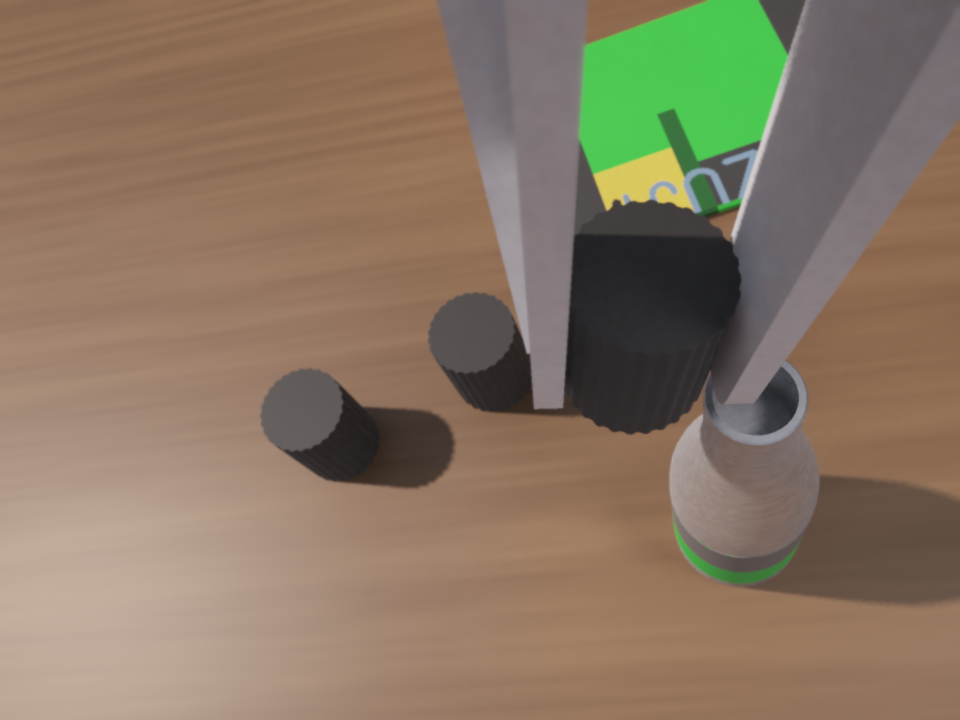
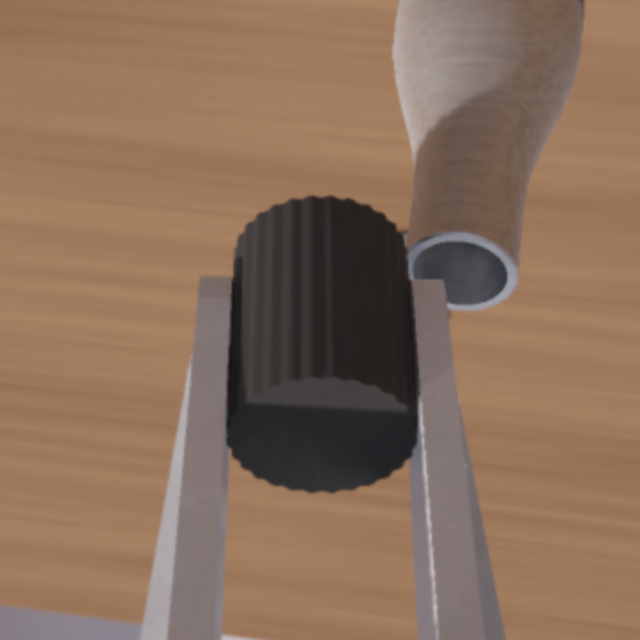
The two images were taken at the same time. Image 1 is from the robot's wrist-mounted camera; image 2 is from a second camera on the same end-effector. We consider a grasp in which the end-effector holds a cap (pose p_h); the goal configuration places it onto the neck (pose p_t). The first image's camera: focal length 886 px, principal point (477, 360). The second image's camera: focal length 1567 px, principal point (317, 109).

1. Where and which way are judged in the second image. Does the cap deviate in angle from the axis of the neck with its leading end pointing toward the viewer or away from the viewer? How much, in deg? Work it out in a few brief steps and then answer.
If it were straight, the cap would be seen about 49° from end-on
It's seen about 47° from end-on
Its tail end leans 49 - 47 = 2° toward the viewer, so its leading end points away from the viewer
Answer: away, 2 deg
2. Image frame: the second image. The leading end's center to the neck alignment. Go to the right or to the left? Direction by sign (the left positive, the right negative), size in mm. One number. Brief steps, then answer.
Leading end at (320, 256), neck at (459, 273)
Gap along the axis ≈ 3.1 mm
Pushed straight on, it lands at (325, 230)
Its miss has a component of 139.0 px to the left
Scale that way ≈ 11.11 px/mm
Offset = 139.0 / 11.11 = 12.5 mm
Answer: -12.5
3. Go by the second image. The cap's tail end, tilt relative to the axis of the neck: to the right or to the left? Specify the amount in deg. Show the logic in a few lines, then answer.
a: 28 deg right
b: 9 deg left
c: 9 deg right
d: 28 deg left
Leading end at (320, 256)
10 mm back along its center line: (321, 344)
If it were straight, that would be at (302, 344)
The difference has a component of 18.8 px to the right
At about 11.93 px/mm, that's 18.8 / 11.93 = 1.6 mm
Its tail end leans asin(1.6 / 10) = 9° that way, so its leading end points to the left
Answer: c
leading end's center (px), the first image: (631, 366)
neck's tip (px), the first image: (755, 396)
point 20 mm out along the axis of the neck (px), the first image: (767, 312)
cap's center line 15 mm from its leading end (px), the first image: (645, 298)
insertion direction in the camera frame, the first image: [0.23, 0.39, 0.89]
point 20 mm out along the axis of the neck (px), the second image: (438, 457)
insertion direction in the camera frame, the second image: [0.15, -0.67, 0.72]
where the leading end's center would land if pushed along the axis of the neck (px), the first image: (633, 377)
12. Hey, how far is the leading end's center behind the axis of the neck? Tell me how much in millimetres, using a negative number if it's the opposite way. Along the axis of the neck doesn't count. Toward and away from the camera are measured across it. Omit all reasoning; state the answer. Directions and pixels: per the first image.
+2.4
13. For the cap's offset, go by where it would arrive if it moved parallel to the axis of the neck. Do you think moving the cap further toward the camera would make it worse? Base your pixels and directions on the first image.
No
